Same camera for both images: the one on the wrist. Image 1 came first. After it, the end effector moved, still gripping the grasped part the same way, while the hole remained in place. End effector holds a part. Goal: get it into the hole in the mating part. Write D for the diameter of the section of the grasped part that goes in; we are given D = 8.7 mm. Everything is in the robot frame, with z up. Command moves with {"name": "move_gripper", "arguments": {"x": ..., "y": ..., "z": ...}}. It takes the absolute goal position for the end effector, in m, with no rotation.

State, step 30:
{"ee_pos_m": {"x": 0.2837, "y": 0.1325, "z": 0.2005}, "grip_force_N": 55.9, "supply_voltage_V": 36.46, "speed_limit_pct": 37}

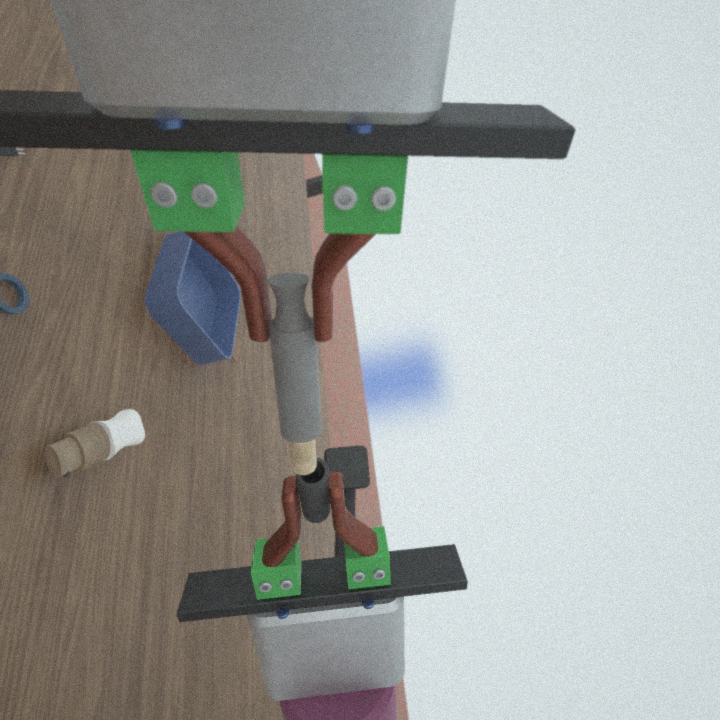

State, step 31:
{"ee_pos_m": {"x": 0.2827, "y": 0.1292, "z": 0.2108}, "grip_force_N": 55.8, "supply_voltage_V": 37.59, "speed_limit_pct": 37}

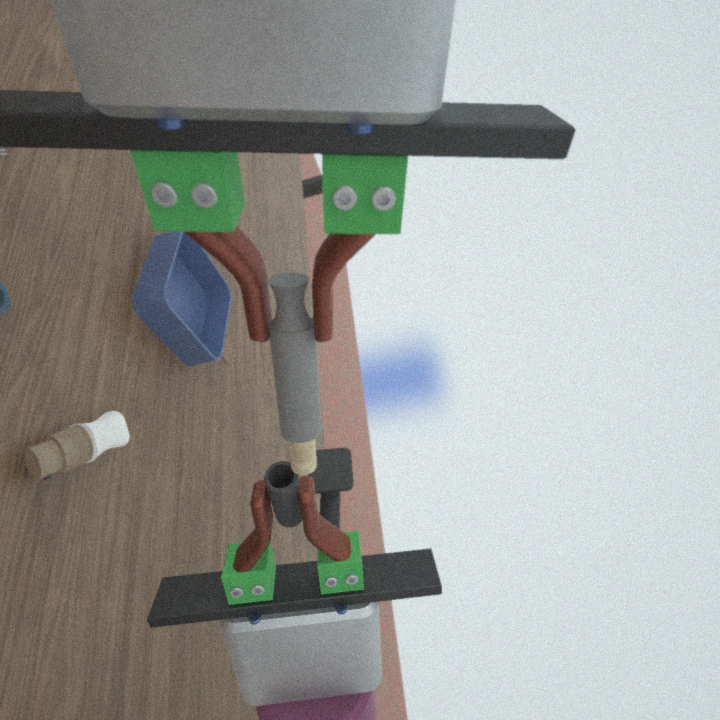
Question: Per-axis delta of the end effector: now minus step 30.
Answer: {"x": -0.0010, "y": -0.0033, "z": 0.0103}
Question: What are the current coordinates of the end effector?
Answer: {"x": 0.2827, "y": 0.1292, "z": 0.2108}
